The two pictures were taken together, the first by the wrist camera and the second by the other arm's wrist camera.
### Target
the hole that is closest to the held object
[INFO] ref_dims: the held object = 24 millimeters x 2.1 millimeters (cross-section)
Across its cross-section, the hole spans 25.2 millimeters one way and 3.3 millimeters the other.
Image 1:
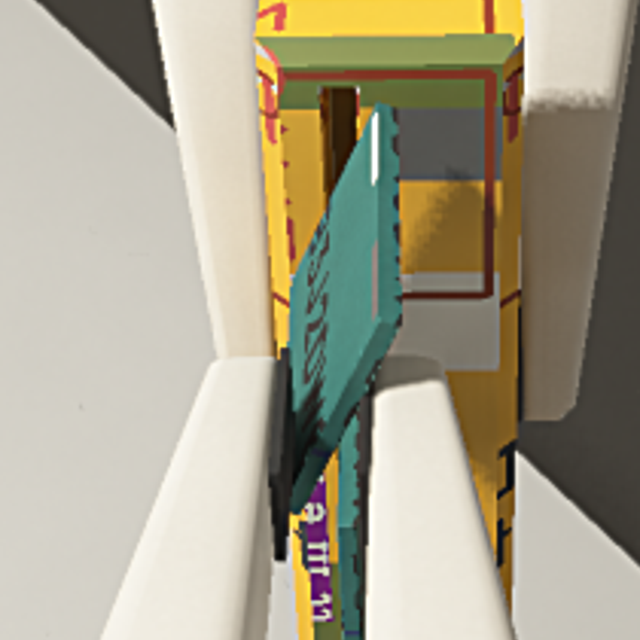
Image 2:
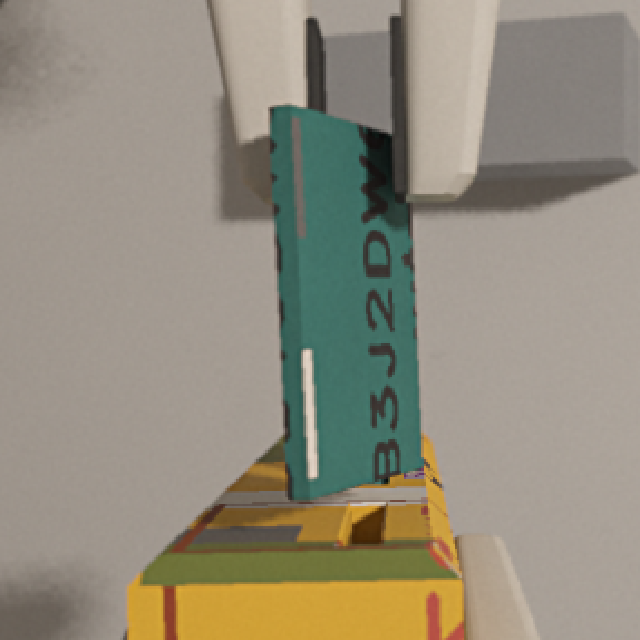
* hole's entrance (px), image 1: [343, 192]
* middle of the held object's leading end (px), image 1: [342, 197]
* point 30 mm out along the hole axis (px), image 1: [332, 392]
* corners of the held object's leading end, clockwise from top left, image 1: [377, 100], [397, 107], [309, 287], [290, 281]
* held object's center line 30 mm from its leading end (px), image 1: [338, 406]
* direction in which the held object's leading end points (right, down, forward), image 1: [0.00, -0.57, 0.82]
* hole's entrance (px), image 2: [364, 521]
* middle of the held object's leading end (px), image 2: [361, 483]
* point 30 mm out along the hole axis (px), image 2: [355, 189]
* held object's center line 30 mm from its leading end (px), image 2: [345, 145]
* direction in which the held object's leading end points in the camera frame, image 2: [0.05, 1.00, 0.03]
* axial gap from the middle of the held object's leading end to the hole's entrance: 4 mm
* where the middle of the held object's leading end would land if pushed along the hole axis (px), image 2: [362, 525]
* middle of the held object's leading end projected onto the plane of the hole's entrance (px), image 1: [343, 175]

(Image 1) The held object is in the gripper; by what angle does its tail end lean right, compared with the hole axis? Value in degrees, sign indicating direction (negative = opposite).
+1.2

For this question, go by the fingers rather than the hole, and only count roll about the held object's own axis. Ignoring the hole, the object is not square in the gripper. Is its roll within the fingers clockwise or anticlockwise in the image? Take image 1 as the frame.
Clockwise

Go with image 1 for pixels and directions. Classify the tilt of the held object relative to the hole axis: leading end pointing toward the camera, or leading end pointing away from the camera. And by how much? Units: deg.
toward, 0.6°

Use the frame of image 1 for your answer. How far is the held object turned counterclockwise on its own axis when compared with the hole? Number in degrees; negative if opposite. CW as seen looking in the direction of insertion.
-23.2

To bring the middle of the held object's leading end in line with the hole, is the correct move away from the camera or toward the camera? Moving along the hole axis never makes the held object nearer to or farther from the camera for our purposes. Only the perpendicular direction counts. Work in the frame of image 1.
away
